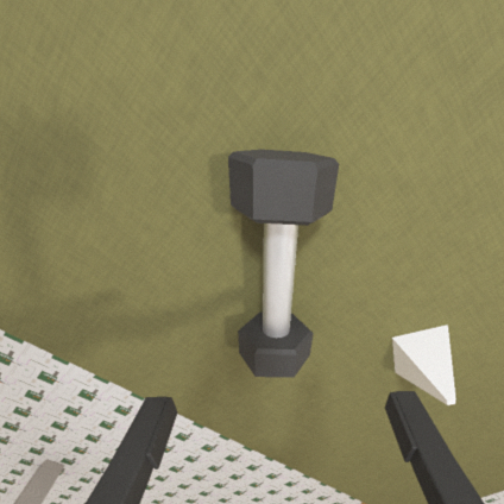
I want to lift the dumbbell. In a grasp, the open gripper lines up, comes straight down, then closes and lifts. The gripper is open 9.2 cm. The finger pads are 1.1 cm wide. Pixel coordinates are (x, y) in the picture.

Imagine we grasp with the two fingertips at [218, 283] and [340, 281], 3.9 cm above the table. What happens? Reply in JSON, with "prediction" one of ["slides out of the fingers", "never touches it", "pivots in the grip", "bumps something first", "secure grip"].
{"prediction": "slides out of the fingers"}
